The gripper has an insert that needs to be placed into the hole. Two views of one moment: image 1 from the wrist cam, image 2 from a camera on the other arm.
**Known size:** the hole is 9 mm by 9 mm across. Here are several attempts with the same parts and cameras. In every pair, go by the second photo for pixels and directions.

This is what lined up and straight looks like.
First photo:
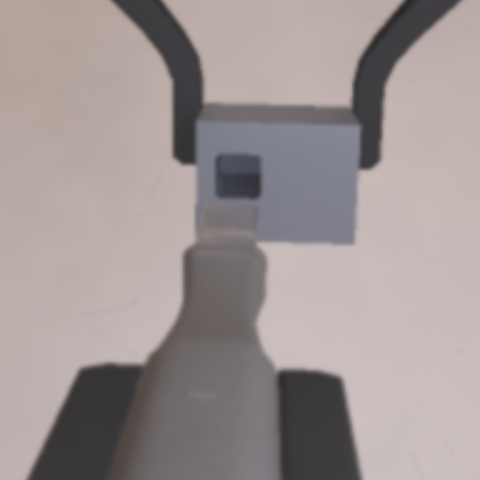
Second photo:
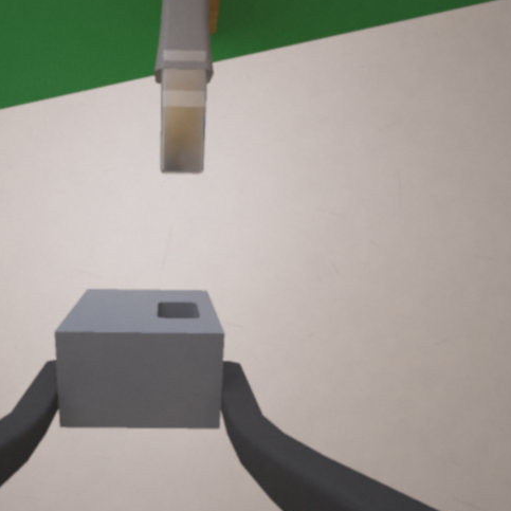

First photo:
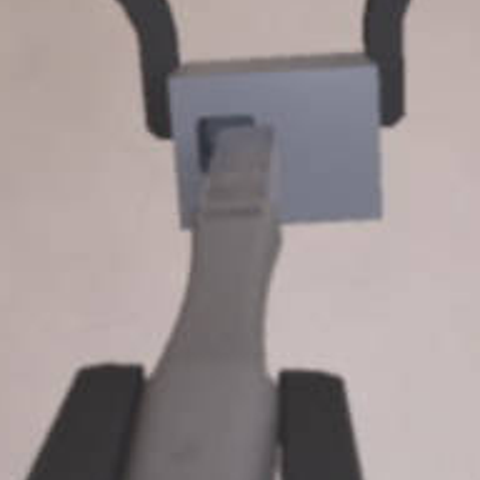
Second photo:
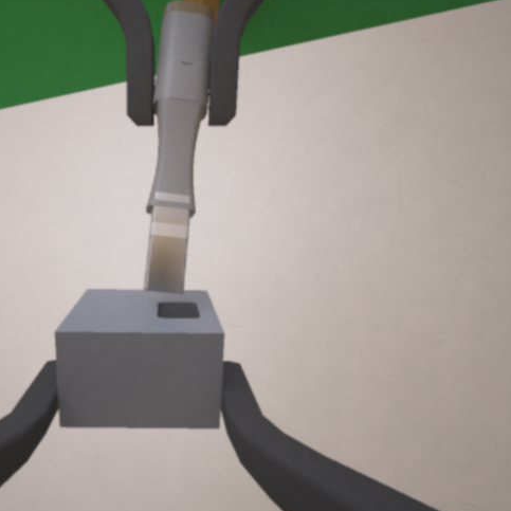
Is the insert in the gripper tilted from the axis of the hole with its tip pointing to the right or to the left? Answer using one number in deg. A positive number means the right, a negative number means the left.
-4
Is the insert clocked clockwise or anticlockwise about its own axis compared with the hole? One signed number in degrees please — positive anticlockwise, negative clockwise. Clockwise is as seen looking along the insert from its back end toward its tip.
4
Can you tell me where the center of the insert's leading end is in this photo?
(162, 292)
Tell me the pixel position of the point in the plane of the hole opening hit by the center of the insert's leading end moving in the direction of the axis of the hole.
(162, 309)

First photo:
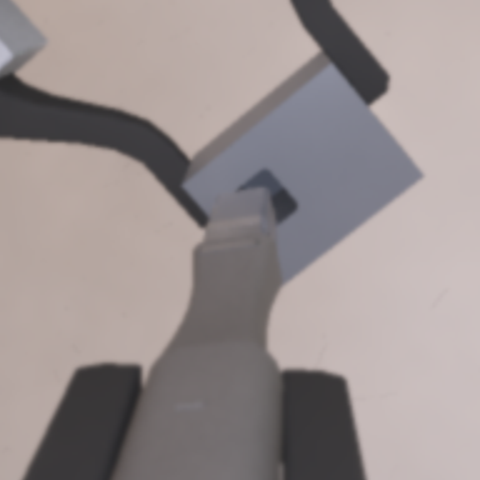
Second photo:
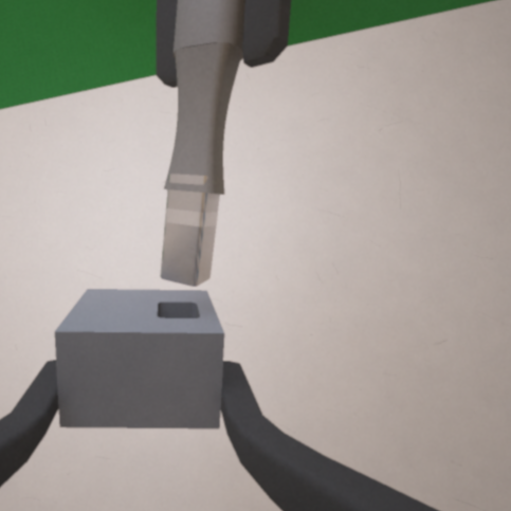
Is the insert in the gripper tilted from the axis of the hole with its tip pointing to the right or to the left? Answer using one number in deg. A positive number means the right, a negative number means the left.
-4
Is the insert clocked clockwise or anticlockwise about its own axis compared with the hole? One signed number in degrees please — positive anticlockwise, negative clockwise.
-29
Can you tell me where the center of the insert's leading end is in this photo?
(185, 278)
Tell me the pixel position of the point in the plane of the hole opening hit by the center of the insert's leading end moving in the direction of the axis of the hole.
(184, 313)
